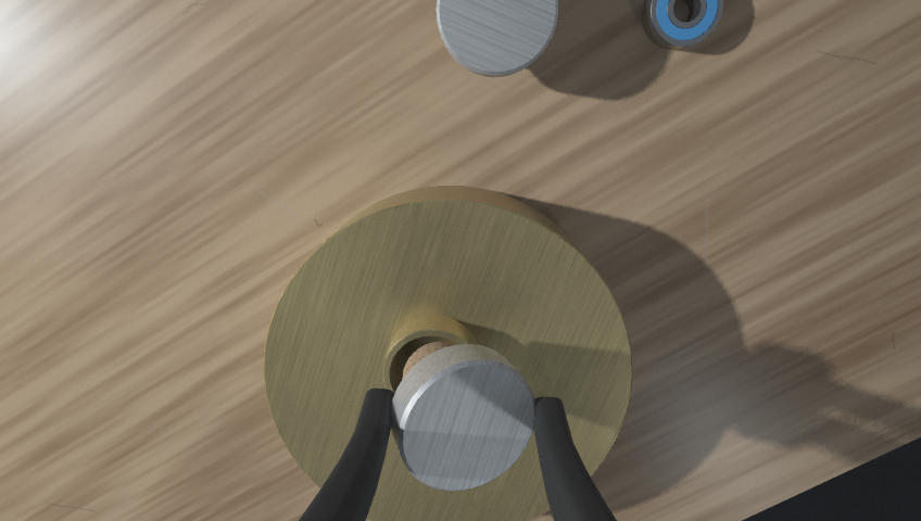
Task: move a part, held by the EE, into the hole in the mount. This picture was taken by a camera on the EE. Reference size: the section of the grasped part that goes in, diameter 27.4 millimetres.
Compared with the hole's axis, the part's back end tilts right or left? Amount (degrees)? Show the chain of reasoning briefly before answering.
Leading end at (435, 373)
30 mm back along its center line: (467, 423)
If it were straight, that would be at (429, 425)
The difference has a component of 38.0 px right
At about 3.79 px/mm, that's 38.0 / 3.79 = 10.0 mm
Its back end leans asin(10.0 / 30) = 19° that way, so its leading end points left
Answer: 19° right
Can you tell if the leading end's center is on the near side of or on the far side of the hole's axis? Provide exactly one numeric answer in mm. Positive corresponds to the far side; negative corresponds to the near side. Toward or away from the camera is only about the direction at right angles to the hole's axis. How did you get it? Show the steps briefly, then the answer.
Leading end at (435, 373), hole at (431, 375)
Gap along the axis ≈ 8.3 mm
Pushed straight in, it lands at (437, 361)
Its miss has a component of 14.6 px to the near side
Scale that way ≈ 2.76 px/mm
Offset = 14.6 / 2.76 = 5.3 mm
Answer: -5.3
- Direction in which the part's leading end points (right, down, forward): [-0.32, -0.26, 0.91]
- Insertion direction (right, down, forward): [0.01, -0.25, 0.97]
